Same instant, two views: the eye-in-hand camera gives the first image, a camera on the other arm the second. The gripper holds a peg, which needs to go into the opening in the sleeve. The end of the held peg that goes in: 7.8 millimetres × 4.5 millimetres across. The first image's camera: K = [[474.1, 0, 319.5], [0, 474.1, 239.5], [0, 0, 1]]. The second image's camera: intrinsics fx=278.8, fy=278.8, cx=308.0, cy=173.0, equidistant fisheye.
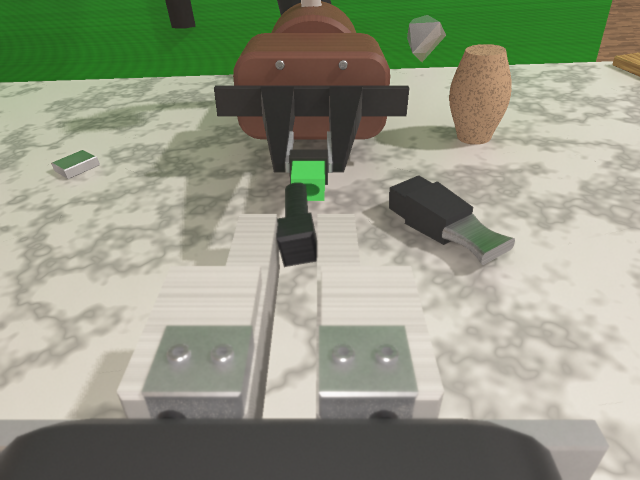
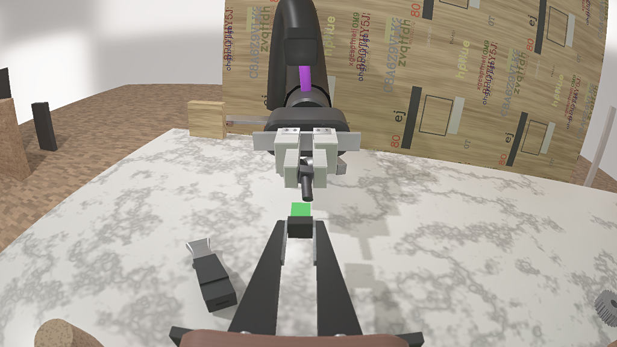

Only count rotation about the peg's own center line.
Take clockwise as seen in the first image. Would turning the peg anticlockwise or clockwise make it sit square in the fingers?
Clockwise

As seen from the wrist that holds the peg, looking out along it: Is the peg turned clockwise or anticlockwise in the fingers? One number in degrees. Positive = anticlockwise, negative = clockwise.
10
